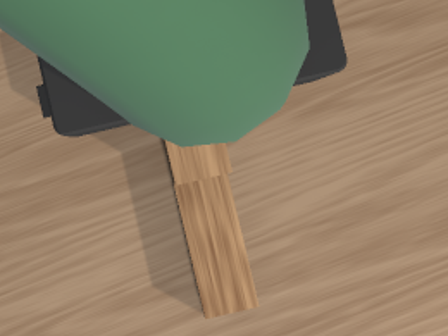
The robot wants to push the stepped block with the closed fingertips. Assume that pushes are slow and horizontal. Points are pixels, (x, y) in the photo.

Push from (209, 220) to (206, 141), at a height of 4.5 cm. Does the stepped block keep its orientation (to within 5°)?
Yes.
